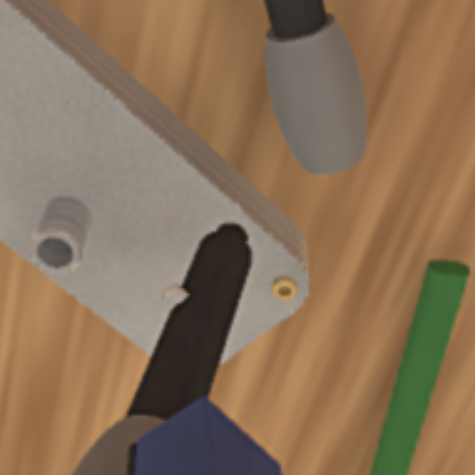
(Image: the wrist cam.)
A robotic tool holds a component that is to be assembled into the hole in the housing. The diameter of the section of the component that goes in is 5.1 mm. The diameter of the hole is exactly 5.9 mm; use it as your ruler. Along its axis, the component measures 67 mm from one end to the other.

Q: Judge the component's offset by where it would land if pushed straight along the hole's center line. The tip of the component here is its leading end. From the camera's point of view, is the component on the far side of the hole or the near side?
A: The near side
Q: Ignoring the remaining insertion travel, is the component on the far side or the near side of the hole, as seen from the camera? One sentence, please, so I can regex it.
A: It is on the near side.
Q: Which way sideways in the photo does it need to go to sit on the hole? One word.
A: left
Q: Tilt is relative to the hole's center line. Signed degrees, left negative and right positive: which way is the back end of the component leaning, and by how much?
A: -10°
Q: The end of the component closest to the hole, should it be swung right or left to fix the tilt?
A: It should be swung left.
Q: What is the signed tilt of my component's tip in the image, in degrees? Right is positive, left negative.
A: 10°
